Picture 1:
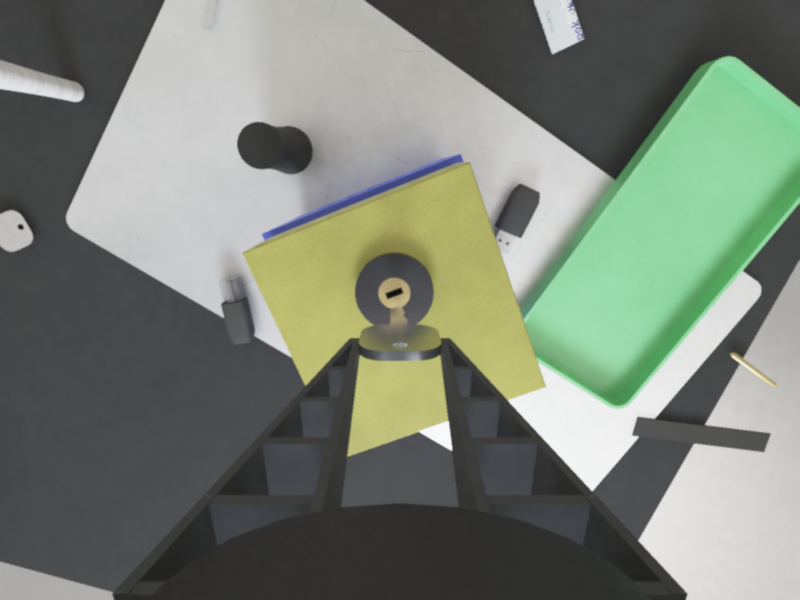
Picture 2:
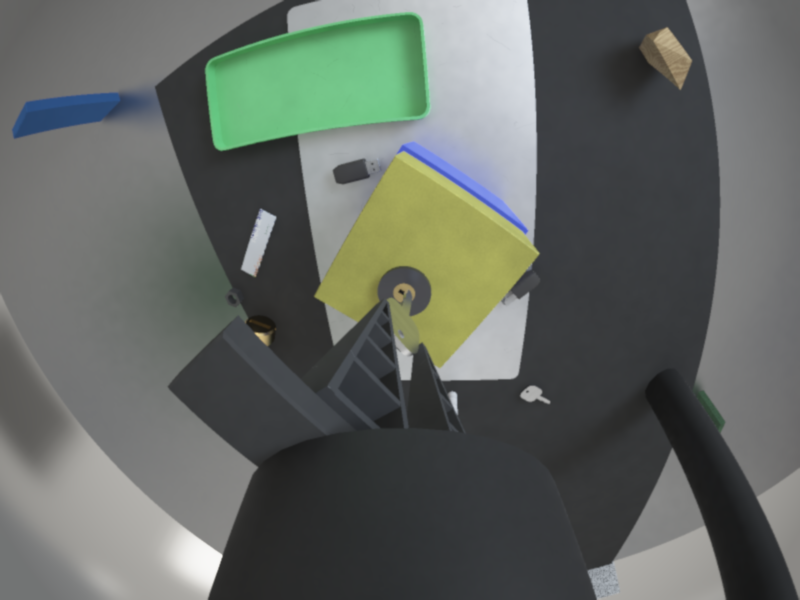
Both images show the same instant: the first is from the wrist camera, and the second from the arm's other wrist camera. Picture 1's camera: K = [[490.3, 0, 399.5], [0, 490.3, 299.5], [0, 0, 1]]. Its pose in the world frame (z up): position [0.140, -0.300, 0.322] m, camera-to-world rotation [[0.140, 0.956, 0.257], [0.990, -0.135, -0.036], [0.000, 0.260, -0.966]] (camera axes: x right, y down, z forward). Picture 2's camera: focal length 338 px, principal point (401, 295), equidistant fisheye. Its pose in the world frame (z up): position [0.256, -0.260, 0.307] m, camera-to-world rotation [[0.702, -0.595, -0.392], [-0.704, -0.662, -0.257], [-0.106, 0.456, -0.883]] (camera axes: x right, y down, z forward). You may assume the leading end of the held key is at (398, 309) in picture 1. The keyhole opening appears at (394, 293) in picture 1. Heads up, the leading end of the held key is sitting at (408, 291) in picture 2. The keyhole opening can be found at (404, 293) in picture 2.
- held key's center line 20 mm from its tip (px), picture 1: (399, 325)
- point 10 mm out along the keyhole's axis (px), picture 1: (394, 300)
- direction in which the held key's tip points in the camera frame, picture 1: [-0.01, -0.26, 0.97]
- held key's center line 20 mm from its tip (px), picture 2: (404, 309)
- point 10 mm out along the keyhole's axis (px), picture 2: (402, 302)
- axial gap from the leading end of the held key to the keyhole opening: 5.4 mm
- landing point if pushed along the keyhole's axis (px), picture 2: (409, 286)
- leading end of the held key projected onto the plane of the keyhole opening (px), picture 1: (398, 305)

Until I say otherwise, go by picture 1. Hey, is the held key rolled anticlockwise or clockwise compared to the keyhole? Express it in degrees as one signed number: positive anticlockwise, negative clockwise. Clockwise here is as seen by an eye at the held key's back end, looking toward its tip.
-21.3

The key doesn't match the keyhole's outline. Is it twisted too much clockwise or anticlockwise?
clockwise

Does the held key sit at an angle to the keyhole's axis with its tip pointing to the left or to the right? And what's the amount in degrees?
0.6° left

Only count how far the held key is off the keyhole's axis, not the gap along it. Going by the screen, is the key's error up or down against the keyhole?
The error is down on the screen.

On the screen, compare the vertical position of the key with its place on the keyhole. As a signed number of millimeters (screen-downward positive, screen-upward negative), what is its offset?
+4.7 mm

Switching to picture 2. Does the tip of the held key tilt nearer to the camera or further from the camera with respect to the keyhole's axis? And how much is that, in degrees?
0.3° further
